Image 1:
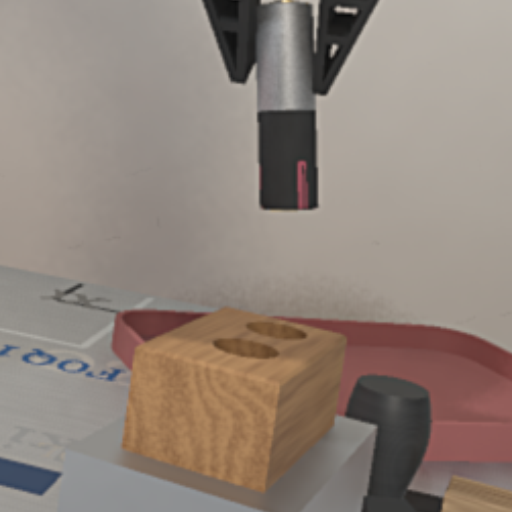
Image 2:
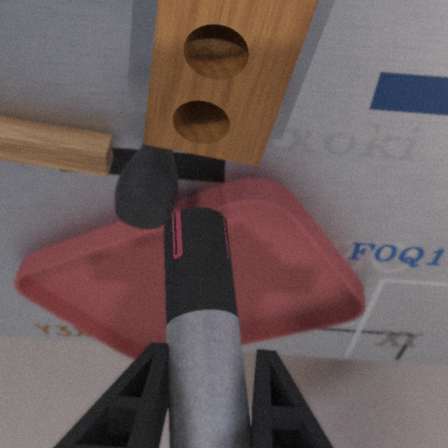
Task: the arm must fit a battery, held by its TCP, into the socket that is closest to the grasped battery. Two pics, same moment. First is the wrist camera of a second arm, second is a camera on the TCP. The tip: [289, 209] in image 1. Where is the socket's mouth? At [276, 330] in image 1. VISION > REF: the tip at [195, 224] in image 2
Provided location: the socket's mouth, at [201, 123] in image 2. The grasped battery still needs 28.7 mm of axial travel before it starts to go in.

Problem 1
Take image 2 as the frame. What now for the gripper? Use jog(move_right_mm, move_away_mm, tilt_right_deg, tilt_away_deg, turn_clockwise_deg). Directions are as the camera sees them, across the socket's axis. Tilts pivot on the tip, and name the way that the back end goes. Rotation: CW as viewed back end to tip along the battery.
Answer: jog(-2.4, -4.6, -10, -2, 0)

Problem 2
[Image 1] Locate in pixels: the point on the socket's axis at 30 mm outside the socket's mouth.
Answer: [294, 207]

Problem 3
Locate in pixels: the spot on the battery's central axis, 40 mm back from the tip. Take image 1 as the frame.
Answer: [284, 45]

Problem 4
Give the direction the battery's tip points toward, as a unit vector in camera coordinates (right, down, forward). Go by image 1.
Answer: [0.02, 1.00, -0.04]

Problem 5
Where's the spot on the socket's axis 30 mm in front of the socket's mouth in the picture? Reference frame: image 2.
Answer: [185, 215]

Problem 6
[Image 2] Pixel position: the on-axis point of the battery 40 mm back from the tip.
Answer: [209, 411]

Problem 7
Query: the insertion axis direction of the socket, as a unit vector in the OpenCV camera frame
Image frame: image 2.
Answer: [0.04, -0.73, 0.68]

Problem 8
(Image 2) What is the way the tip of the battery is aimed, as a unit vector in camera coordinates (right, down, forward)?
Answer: [-0.13, -0.77, 0.63]

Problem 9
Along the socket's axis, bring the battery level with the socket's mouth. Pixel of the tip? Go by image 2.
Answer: [208, 137]

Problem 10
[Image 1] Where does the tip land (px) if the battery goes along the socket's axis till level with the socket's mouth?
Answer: [272, 324]
